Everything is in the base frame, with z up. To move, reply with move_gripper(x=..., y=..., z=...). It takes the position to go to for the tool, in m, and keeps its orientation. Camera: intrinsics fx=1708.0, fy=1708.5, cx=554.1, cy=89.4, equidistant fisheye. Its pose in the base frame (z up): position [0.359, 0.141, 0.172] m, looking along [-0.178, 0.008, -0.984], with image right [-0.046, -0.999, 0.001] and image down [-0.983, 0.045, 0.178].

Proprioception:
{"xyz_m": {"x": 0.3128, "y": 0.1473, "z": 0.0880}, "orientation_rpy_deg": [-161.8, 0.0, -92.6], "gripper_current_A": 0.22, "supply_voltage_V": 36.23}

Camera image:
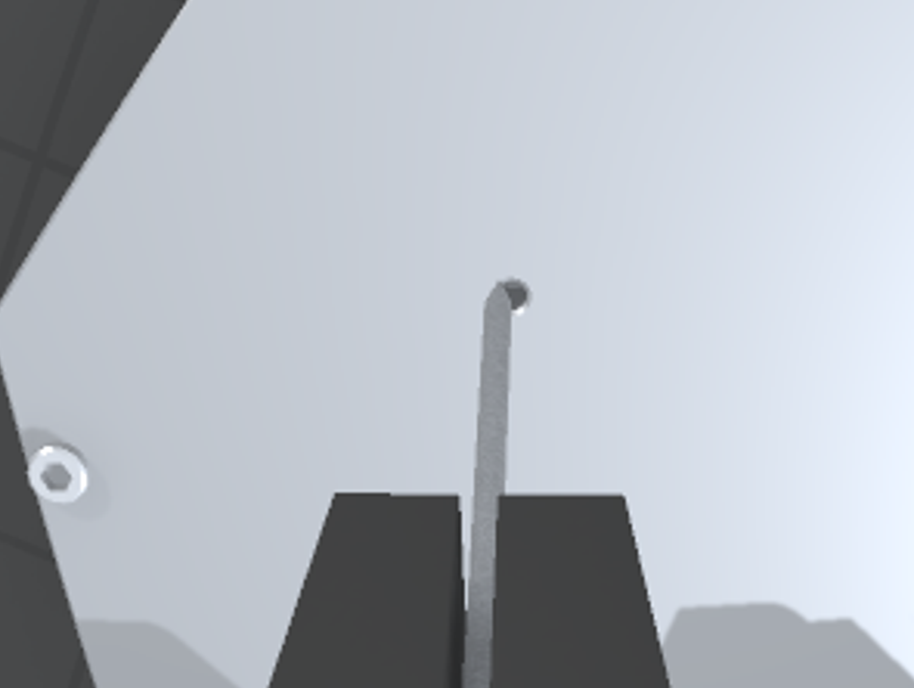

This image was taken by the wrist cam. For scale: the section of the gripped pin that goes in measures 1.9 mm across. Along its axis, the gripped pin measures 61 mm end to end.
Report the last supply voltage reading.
36.23 V

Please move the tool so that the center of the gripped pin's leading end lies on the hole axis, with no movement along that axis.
move_gripper(x=0.3028, y=0.1477, z=0.0880)
